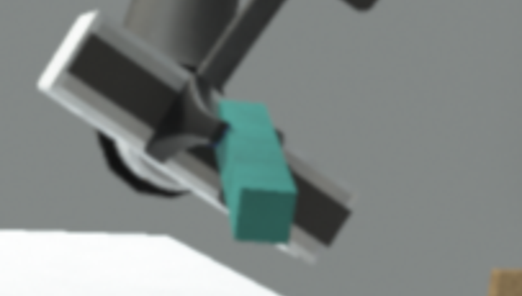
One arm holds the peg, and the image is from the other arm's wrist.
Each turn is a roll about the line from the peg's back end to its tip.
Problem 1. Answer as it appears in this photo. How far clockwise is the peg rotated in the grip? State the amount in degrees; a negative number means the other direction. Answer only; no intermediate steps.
-29

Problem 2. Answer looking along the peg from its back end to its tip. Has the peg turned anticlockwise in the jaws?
no

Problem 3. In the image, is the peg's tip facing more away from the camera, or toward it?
toward
